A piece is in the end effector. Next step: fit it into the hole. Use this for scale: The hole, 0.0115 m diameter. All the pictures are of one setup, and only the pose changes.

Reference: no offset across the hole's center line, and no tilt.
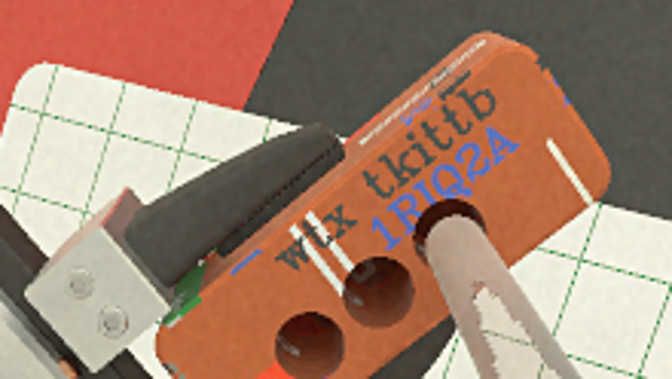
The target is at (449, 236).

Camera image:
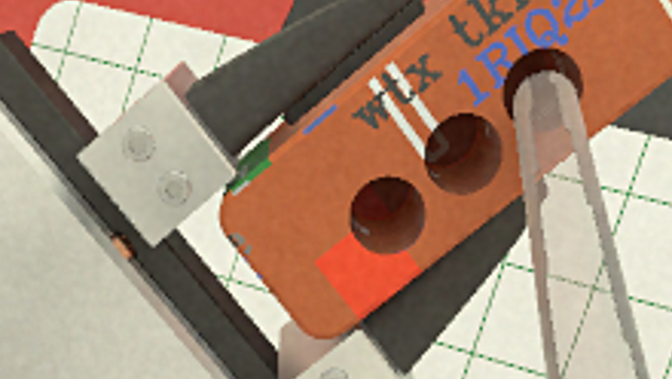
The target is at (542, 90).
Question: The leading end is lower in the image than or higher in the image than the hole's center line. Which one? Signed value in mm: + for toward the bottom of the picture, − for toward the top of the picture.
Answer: 1.6
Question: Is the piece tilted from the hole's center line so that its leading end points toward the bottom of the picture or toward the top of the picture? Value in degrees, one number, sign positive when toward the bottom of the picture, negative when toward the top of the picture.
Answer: -10.6
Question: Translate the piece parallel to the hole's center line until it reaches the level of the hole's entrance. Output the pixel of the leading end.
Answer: (541, 102)

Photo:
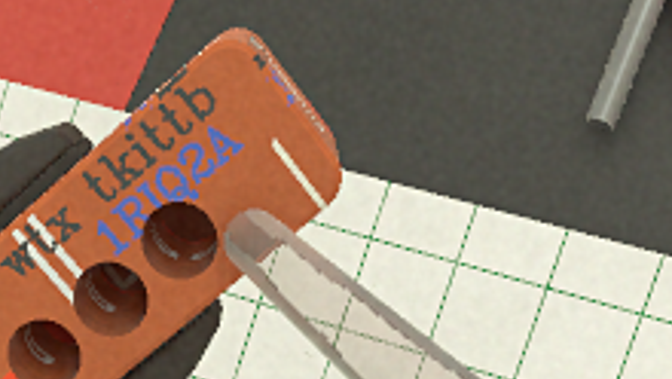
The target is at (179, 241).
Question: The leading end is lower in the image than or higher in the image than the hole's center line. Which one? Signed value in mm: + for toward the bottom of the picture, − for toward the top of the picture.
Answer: -0.4
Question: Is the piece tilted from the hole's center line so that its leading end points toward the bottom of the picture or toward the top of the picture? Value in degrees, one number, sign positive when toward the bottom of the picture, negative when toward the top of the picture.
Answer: -0.8
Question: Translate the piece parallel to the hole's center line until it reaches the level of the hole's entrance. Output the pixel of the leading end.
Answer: (253, 238)

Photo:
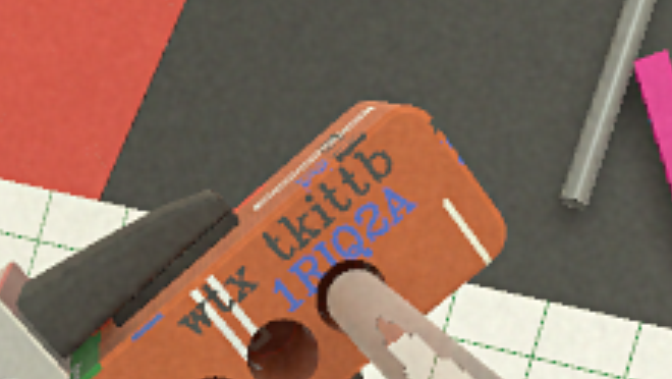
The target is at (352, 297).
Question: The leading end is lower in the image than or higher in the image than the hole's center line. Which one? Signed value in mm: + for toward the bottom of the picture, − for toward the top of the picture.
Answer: -0.2
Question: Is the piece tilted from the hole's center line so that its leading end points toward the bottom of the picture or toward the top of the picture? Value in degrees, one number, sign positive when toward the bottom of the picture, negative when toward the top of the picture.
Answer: 0.0
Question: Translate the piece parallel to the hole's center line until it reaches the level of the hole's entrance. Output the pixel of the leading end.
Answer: (352, 296)

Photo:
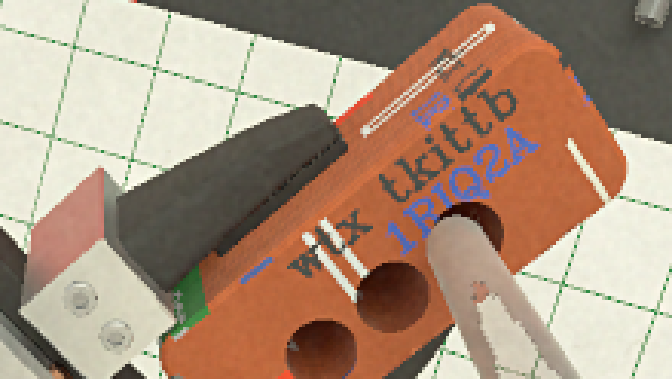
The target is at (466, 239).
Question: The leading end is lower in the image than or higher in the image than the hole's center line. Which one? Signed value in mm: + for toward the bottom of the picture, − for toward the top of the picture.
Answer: 0.7
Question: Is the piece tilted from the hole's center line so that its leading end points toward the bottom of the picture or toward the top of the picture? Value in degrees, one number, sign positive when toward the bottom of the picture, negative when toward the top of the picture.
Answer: 6.9
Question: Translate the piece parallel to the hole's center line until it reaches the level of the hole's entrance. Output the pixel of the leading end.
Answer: (453, 244)
